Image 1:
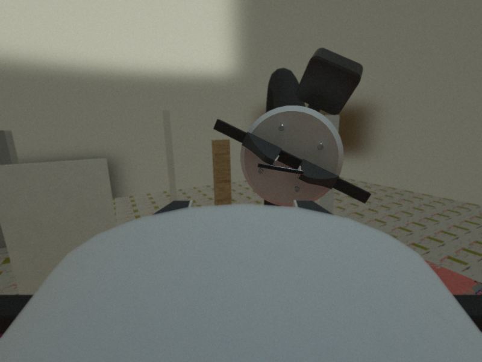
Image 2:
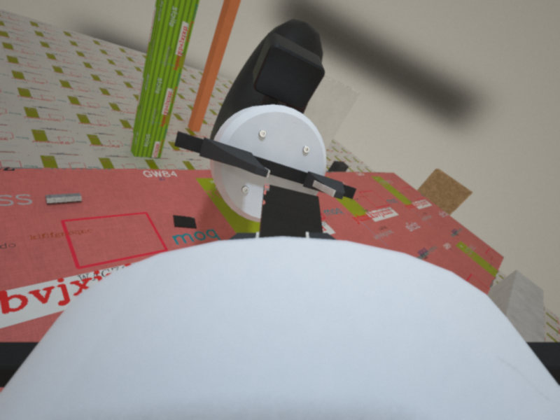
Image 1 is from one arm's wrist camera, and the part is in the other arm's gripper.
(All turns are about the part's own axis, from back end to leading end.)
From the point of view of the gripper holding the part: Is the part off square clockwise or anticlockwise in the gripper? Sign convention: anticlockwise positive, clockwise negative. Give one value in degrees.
-17
